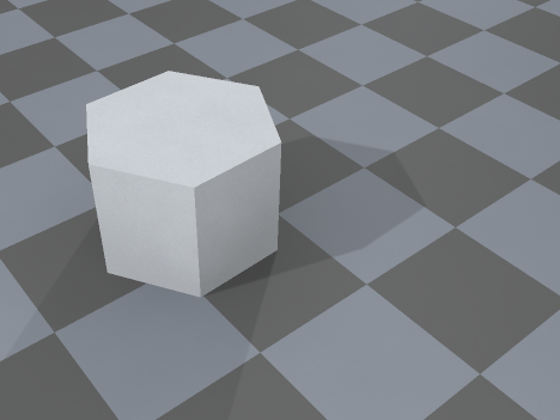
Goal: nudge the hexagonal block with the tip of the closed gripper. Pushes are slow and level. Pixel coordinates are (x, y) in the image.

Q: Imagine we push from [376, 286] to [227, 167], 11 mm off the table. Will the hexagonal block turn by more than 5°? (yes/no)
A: yes

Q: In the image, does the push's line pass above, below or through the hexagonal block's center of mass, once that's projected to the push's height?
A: Above it

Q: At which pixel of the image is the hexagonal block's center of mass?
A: [183, 178]

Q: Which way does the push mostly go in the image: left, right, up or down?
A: left
